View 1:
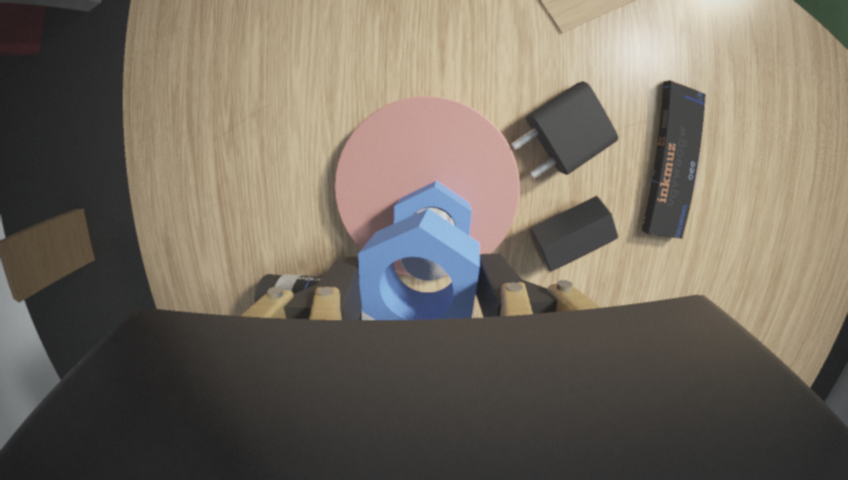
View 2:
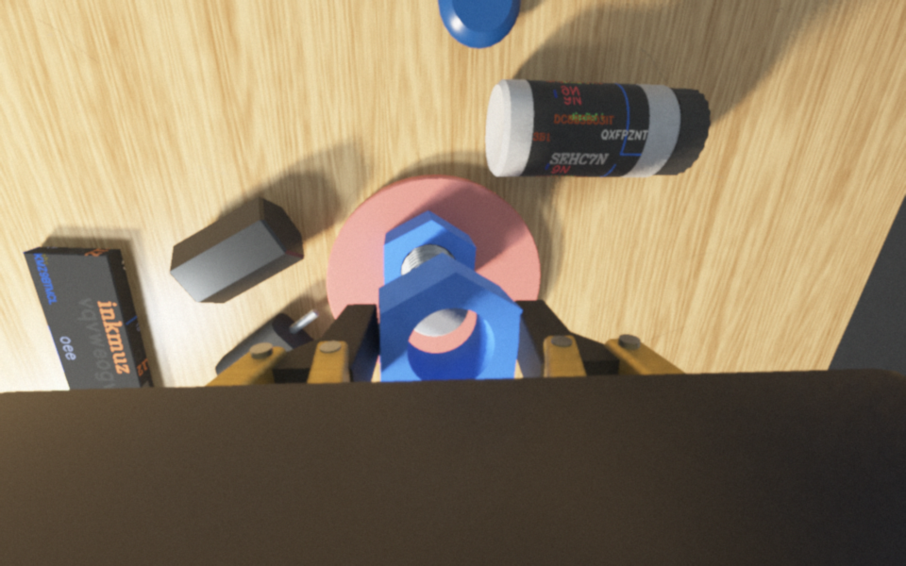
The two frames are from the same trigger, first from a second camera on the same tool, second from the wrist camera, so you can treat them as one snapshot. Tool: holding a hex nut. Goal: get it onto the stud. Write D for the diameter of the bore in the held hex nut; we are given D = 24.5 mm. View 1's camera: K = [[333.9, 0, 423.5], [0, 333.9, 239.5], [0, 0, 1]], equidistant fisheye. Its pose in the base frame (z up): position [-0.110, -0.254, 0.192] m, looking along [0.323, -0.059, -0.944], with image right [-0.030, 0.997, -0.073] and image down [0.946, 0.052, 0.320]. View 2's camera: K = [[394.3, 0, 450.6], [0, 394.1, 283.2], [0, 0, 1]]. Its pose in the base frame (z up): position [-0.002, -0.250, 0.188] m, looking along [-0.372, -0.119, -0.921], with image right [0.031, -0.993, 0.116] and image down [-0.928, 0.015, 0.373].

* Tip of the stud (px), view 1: [427, 256]
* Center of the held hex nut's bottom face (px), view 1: [425, 264]
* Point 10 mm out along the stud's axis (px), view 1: [425, 265]
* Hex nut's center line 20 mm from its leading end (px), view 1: [416, 290]
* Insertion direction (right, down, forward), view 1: [0.07, -0.32, 0.94]
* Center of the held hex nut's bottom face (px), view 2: [439, 318]
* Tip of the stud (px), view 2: [436, 307]
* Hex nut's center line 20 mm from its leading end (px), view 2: [451, 348]
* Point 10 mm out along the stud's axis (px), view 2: [439, 321]
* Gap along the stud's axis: 8.6 mm
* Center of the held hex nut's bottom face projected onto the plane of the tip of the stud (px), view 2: [437, 307]
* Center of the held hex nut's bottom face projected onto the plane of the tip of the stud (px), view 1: [426, 256]
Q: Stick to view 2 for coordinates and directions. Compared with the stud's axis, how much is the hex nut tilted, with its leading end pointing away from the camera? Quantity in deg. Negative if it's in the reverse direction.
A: +2
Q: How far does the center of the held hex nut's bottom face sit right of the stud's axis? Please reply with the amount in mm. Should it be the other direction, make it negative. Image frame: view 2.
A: +0.2
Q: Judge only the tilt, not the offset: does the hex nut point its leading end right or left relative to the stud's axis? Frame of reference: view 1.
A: Right
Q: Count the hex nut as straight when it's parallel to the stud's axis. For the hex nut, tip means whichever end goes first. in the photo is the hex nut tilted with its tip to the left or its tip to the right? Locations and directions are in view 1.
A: right
